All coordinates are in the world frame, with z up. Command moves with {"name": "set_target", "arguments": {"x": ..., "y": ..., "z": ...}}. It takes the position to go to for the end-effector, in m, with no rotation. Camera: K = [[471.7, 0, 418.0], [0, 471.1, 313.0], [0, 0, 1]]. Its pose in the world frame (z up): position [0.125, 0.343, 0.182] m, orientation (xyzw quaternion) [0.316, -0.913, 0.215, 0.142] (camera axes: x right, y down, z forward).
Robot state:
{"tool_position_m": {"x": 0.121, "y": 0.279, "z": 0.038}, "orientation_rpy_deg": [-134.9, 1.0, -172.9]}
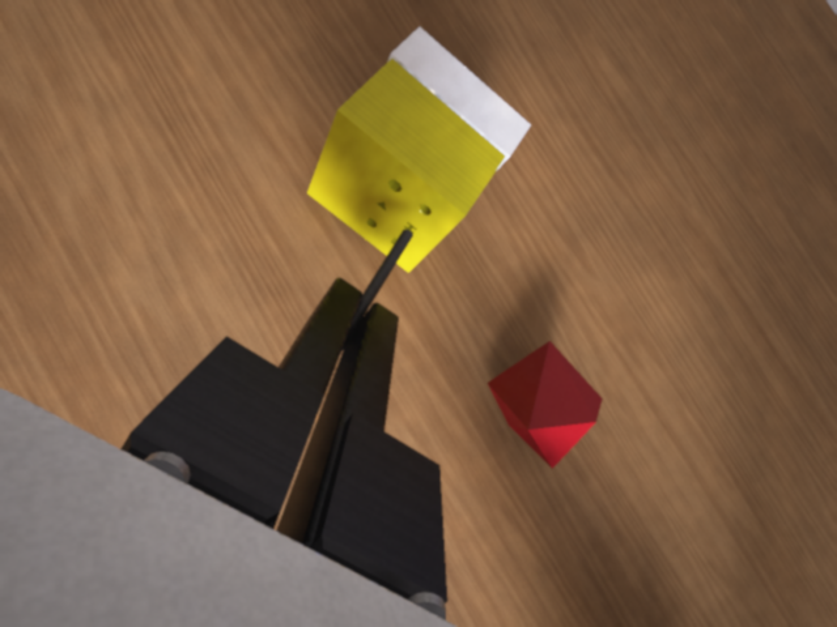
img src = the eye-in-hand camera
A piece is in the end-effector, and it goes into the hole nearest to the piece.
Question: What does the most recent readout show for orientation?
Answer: [-134.9, 1.0, -172.9]
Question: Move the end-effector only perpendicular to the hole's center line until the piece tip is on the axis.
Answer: {"name": "set_target", "arguments": {"x": 0.121, "y": 0.279, "z": 0.037}}
